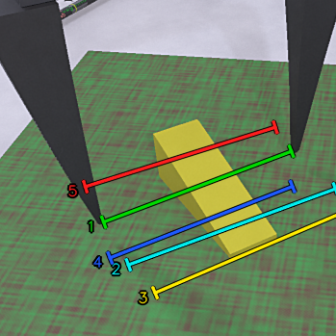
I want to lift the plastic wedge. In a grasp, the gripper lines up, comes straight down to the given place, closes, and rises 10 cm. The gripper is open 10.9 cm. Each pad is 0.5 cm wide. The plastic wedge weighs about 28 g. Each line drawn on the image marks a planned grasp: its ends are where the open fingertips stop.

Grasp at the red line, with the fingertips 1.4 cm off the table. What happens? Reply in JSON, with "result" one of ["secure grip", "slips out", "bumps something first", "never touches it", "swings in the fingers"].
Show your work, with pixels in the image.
Open fingertips: (85, 186) and (275, 127)
Way in: clear.
The fingers overlap it by 1.2 cm from their tips.
Width at the pads: 2.5 cm
Once gripped, the pads press on it head-on.
Weight: about 28 g
Center of mass: (203, 180), 1.9 cm horizontally from the middle of where it's gripped
The pads can hold that.
Answer: {"result": "secure grip"}
